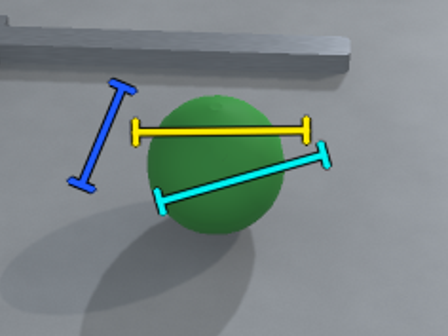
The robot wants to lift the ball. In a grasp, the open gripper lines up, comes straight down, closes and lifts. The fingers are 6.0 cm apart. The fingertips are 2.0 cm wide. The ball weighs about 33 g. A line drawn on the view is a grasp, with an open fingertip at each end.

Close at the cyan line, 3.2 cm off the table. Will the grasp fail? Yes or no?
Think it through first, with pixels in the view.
Open fingertips: (160, 201) and (323, 154)
Way in: clear.
The fingers overlap it by 1.2 cm from their tips.
They meet a corner or a slope.
That's too steep for friction to hold.
Answer: Yes
